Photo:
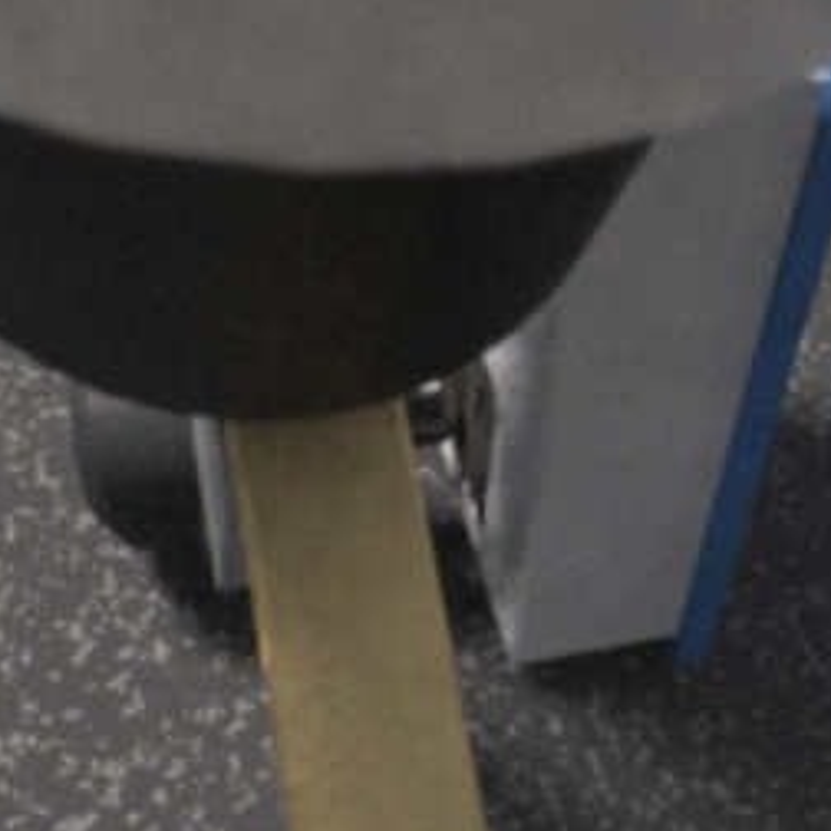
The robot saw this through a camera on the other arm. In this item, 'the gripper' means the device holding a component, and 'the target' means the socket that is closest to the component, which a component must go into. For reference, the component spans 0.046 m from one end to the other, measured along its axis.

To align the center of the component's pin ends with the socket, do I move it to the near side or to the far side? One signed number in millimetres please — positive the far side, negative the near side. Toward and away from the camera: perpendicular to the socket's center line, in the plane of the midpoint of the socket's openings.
-0.5
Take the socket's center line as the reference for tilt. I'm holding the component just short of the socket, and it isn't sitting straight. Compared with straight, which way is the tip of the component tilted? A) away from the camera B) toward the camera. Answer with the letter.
B
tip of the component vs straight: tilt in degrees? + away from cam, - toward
-10°
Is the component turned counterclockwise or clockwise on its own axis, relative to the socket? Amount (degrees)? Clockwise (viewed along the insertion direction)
Clockwise, 26°
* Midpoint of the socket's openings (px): (464, 397)
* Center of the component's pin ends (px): (442, 394)
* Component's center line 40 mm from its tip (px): (141, 444)
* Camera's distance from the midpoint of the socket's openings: 20.7 cm
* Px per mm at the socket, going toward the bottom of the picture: 7.6
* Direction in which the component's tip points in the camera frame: [0.99, -0.16, 0.05]
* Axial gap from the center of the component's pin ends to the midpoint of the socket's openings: 2.9 mm
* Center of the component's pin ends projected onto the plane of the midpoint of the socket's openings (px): (463, 391)
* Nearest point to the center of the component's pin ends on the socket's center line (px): (443, 400)
